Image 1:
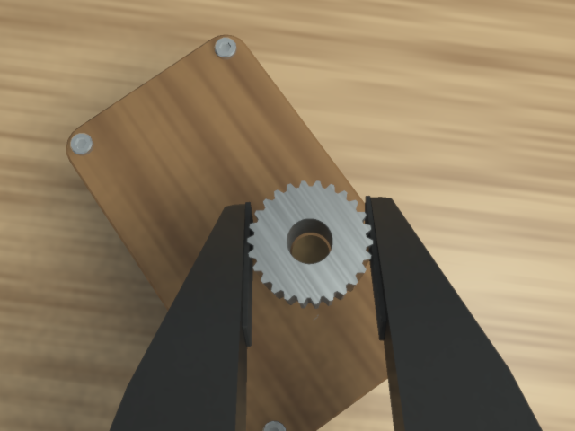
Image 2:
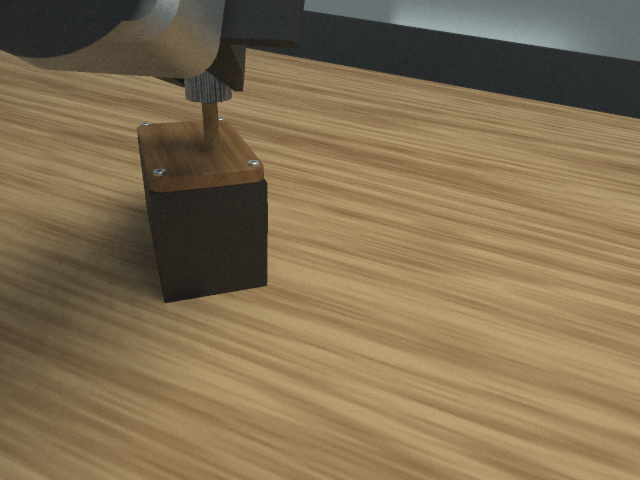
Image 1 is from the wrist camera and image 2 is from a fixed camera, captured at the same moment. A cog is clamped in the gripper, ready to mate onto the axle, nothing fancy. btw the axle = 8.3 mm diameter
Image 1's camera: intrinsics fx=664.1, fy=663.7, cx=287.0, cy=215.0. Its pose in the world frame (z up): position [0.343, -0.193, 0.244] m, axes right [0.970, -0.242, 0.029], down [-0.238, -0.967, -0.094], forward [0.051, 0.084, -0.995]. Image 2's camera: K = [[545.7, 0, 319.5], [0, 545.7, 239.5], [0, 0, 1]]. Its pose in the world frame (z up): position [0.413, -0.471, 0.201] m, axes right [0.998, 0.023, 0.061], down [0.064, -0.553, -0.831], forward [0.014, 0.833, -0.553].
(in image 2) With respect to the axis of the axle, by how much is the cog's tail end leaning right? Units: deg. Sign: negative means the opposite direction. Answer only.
0
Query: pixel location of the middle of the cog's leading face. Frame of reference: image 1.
(310, 252)
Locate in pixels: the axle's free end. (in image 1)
(310, 253)
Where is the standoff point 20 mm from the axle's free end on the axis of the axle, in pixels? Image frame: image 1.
(309, 239)
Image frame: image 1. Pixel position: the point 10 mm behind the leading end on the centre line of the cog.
(310, 245)
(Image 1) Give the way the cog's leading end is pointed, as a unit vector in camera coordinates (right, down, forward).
[0.04, 0.19, 0.98]
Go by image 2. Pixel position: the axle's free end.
(209, 102)
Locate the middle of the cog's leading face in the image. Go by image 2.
(209, 98)
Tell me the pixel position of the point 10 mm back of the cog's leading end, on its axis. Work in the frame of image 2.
(207, 78)
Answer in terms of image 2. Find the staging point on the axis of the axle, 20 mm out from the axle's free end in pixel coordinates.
(206, 63)
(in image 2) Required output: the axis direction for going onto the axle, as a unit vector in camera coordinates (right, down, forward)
[-0.02, 0.89, 0.45]
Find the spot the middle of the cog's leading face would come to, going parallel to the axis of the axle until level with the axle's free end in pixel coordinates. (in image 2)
(209, 102)
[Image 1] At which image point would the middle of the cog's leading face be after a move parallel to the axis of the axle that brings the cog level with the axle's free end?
(310, 254)
